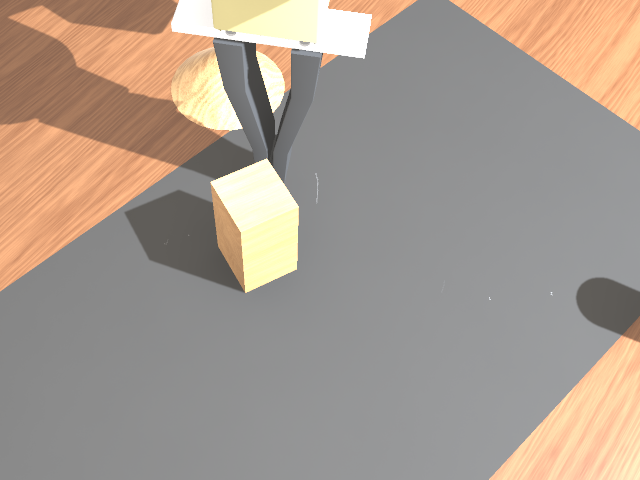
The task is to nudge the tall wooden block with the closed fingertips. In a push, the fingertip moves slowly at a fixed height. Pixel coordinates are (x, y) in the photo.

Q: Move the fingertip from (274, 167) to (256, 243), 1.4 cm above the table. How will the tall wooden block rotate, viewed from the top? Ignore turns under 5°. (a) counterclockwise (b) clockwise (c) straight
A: b

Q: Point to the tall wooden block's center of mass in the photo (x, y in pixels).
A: (255, 227)
